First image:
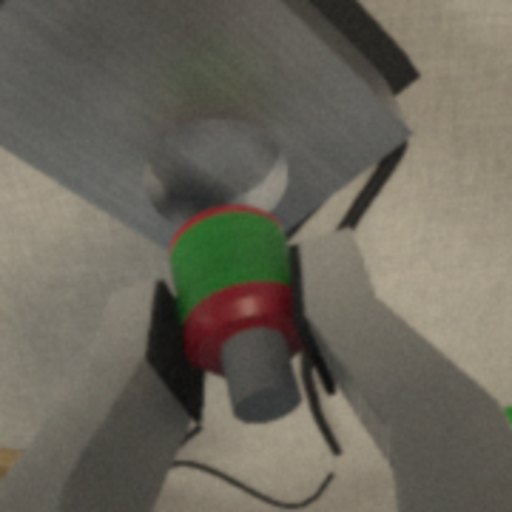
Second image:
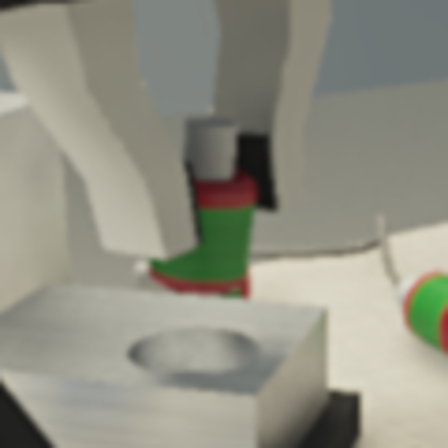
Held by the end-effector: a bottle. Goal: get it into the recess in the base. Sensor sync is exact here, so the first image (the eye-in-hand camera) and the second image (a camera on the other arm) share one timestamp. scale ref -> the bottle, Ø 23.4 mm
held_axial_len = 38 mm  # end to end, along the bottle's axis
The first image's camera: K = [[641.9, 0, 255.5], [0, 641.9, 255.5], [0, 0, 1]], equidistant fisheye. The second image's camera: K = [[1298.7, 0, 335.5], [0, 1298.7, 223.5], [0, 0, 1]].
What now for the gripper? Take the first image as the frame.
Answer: Swing the bottle's tail end 6° left and 3° toward the camera, pivoting on its leading end. Then push it straight in.
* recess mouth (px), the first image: [216, 180]
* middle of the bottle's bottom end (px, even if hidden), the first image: [225, 241]
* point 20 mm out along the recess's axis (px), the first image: [222, 242]
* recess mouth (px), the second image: [193, 350]
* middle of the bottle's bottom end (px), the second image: [197, 282]
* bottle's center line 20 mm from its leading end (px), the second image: [204, 200]
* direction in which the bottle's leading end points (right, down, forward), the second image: [-0.11, 0.96, 0.25]
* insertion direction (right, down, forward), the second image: [0.01, 0.96, 0.27]
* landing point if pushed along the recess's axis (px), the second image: [199, 352]
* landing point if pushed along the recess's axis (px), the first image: [219, 187]
